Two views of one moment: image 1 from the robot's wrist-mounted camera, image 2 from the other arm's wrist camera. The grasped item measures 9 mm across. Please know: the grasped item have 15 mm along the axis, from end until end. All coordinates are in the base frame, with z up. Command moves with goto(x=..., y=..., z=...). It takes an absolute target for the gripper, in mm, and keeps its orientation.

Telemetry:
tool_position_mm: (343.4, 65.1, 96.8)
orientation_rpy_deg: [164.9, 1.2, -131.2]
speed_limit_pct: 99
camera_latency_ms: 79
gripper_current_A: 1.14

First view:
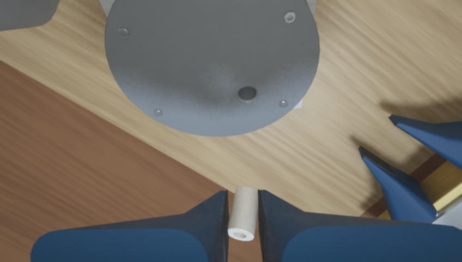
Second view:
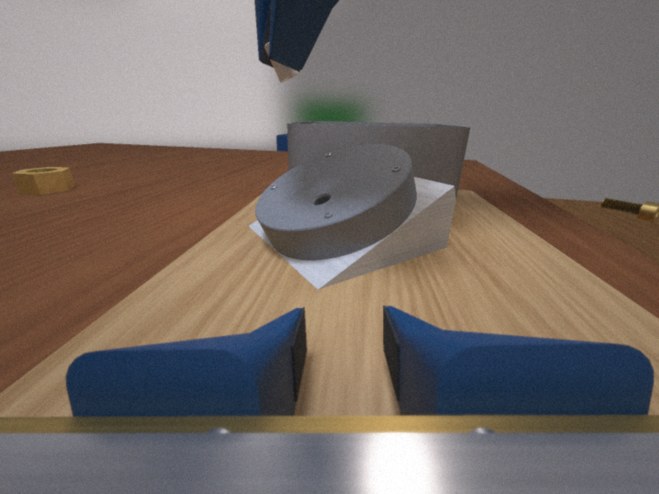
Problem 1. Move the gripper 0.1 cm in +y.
goto(x=343.4, y=66.1, z=96.8)
